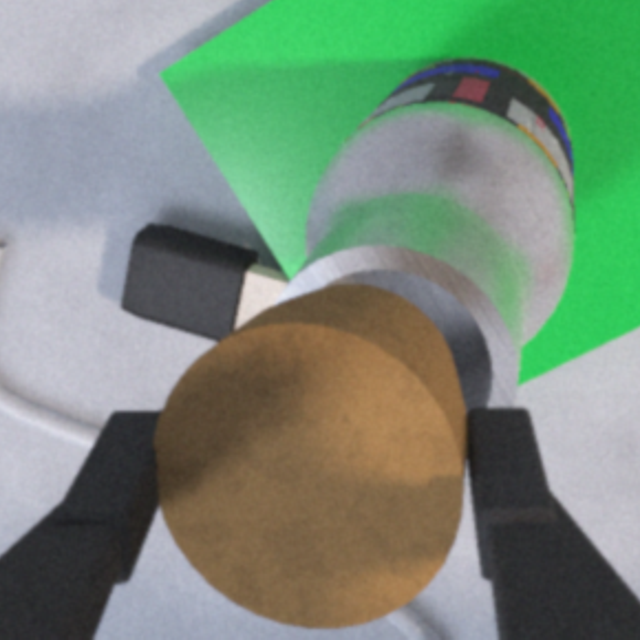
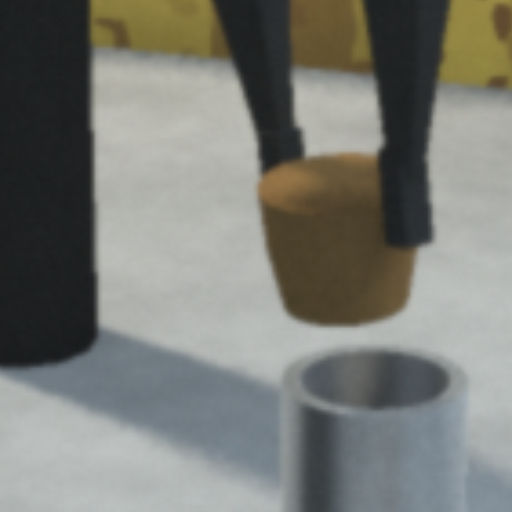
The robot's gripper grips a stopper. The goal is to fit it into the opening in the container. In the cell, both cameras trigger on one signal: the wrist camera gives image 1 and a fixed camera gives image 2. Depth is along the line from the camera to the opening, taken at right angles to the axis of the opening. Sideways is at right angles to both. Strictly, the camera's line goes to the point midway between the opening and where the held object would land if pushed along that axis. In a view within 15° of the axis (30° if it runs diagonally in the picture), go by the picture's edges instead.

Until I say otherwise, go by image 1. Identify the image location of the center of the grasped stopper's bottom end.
(356, 381)
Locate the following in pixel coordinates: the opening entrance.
(386, 369)
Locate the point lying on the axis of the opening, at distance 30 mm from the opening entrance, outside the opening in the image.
(339, 491)
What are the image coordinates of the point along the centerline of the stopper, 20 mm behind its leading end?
(315, 456)
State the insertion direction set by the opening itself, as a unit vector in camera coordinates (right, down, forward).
[0.17, -0.20, 0.96]
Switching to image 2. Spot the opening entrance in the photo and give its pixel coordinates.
(375, 379)
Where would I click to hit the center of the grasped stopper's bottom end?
(346, 300)
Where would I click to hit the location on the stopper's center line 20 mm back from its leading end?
(340, 205)
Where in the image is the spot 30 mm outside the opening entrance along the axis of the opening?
(377, 237)
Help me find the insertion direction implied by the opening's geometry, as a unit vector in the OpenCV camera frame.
[-0.02, 0.92, 0.38]
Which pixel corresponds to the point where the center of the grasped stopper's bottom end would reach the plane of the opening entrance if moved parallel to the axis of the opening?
(345, 388)
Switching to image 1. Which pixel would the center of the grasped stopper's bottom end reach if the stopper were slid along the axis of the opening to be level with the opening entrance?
(384, 318)
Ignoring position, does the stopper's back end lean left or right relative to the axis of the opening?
Left
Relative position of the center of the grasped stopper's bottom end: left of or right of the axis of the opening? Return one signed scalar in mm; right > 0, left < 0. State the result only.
-3
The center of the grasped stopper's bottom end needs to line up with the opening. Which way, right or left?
Right
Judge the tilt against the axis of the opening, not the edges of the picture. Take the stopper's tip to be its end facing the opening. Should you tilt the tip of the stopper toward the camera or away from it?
toward
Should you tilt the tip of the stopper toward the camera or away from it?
toward
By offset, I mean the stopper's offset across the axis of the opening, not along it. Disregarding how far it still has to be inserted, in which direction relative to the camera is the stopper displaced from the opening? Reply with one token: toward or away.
toward
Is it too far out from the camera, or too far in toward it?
Too far in toward the camera, 7 mm.
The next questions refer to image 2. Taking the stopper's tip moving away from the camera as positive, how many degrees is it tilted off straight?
3°
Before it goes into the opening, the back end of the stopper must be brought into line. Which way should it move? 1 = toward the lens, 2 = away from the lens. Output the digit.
2
